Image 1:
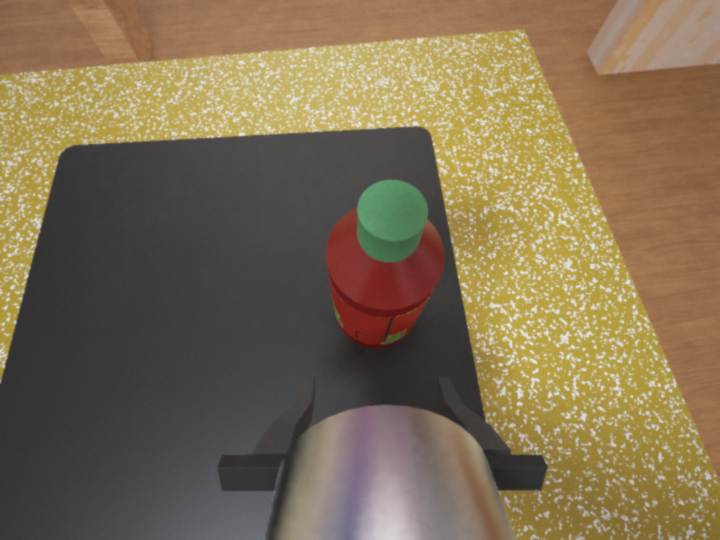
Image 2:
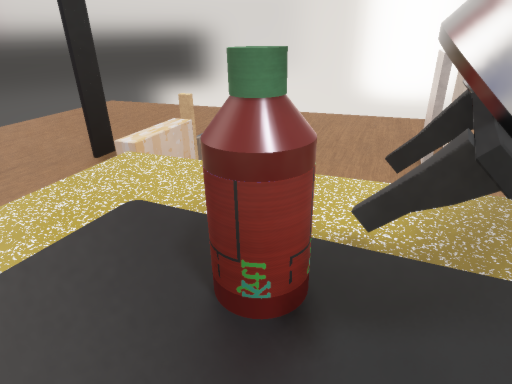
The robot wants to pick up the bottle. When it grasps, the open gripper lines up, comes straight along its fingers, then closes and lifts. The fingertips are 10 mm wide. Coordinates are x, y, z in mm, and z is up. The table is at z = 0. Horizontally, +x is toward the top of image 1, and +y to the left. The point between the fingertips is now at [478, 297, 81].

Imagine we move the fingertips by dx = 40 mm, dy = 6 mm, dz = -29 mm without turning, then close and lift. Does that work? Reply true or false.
false

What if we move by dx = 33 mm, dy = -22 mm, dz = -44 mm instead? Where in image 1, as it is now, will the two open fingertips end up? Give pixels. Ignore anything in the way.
[360, 337] and [454, 337]

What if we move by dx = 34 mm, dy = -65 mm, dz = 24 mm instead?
[460, 300] and [586, 301]

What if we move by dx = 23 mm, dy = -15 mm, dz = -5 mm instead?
[347, 338] and [460, 338]

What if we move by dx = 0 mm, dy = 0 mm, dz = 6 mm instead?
[314, 384] and [439, 384]

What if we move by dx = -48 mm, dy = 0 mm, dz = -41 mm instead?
[318, 490] and [428, 490]

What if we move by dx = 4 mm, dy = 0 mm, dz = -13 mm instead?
[318, 379] and [431, 379]

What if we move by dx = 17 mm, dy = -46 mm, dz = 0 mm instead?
[410, 348] and [527, 348]

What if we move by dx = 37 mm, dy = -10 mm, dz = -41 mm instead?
[341, 328] and [436, 329]
